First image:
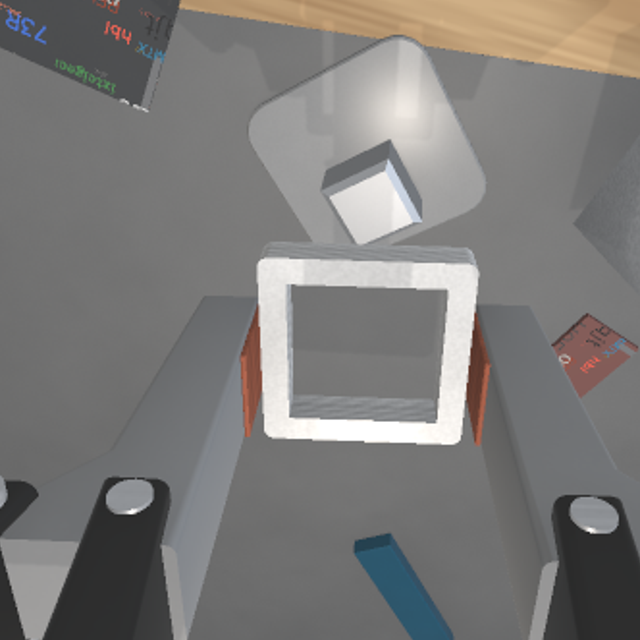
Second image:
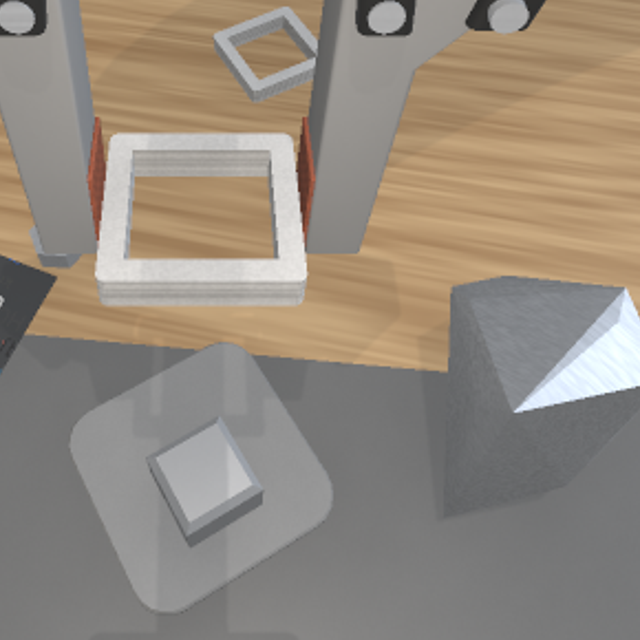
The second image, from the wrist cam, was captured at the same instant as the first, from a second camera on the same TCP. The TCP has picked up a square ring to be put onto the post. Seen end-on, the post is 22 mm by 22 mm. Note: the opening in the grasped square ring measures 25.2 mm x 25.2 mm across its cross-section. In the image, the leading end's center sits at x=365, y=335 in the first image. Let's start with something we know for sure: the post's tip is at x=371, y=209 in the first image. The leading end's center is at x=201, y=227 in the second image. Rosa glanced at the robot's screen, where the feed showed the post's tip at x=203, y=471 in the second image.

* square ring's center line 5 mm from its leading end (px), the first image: x=364, y=350
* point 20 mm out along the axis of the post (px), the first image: x=367, y=244
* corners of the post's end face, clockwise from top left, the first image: x=329, y=196, x=385, y=170, x=413, y=222, x=358, y=246
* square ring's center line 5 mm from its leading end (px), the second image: x=201, y=209
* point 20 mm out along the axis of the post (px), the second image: x=200, y=446
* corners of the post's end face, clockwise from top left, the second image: x=155, y=457, x=216, y=422, x=252, y=484, x=189, y=522
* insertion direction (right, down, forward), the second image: [0.04, 0.57, 0.82]
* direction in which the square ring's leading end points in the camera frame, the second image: [0.00, 0.68, 0.73]
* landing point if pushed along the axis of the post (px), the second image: x=214, y=396
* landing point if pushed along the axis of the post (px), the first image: x=384, y=146

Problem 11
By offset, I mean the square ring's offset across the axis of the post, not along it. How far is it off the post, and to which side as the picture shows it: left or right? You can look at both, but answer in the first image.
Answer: 1.7 mm to the right

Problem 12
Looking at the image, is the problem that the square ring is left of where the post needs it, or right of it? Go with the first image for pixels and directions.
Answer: It's right of it.

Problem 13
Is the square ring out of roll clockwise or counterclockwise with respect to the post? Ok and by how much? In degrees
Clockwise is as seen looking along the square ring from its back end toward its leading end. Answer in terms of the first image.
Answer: clockwise, 29°

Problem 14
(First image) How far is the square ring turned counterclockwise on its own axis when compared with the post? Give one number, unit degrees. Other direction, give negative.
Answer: -29

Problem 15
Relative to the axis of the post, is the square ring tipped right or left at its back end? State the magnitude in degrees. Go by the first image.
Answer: right, 2°

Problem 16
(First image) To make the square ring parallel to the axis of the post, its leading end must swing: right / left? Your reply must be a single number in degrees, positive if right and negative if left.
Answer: 2

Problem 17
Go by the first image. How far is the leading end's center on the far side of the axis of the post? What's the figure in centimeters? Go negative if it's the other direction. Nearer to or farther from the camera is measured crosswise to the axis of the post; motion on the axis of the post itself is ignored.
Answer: -1.94

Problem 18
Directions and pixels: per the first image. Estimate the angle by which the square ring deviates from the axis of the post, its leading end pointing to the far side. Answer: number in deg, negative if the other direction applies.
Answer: 8

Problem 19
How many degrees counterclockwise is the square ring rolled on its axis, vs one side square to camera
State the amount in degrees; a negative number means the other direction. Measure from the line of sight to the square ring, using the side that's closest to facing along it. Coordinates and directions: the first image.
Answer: 0

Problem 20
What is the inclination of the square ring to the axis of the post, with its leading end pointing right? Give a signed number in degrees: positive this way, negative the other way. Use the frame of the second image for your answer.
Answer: -3
